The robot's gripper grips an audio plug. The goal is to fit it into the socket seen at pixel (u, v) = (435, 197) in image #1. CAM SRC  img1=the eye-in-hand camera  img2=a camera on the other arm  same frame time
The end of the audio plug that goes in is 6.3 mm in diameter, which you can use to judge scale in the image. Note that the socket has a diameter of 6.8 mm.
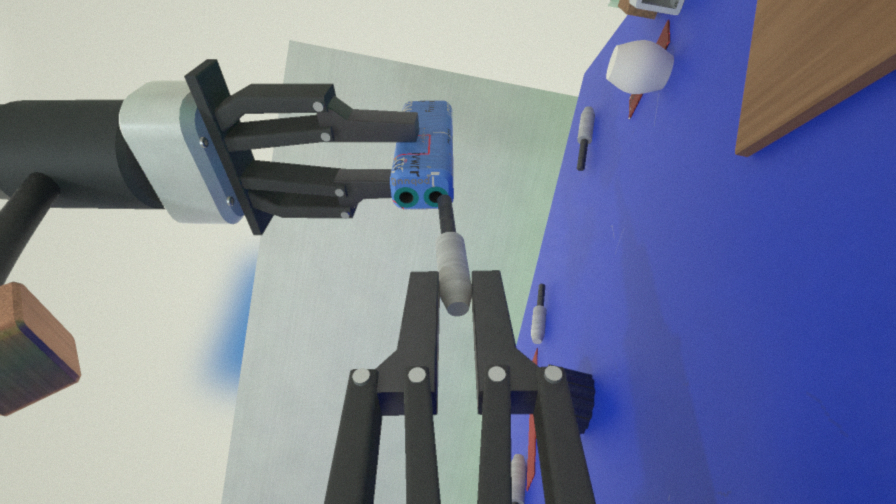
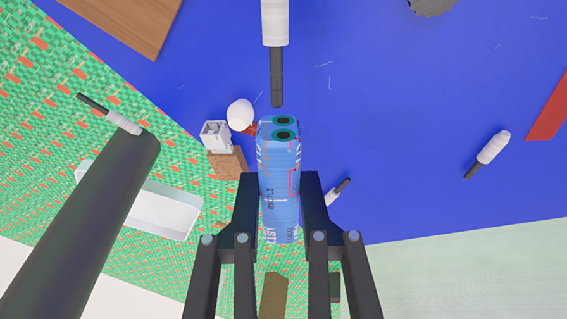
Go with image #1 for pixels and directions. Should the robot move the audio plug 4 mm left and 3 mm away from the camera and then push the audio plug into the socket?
No. Swing the audio plug's rear end 4.5° left, pivoting on its tip. Then make that move, and slide it straight in.
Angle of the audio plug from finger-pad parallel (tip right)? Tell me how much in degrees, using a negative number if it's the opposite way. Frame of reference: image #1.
-4.5
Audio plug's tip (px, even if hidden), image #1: (444,199)
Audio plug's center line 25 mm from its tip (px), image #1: (448,235)
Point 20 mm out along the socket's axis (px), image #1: (435,224)
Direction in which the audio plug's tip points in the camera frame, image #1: [-0.08, -0.67, 0.74]
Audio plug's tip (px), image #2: (277,106)
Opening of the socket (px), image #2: (283,120)
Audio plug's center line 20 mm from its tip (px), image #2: (276,66)
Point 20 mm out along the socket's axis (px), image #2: (283,83)
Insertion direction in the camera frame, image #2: [0.01, 0.79, 0.61]
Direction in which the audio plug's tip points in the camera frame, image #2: [0.01, 0.84, 0.55]
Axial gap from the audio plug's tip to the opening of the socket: 6 mm
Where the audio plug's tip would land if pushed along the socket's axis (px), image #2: (277,116)
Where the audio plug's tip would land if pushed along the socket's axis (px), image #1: (444,191)
